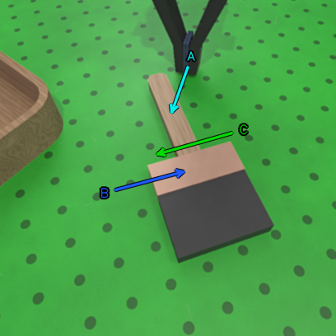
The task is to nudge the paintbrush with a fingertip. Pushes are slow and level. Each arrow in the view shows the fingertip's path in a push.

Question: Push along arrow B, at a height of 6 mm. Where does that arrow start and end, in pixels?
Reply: From [115, 189] to [183, 171]

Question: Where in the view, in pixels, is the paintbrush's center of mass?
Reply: [193, 167]

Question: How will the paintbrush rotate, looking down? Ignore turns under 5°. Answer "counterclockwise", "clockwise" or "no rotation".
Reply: no rotation
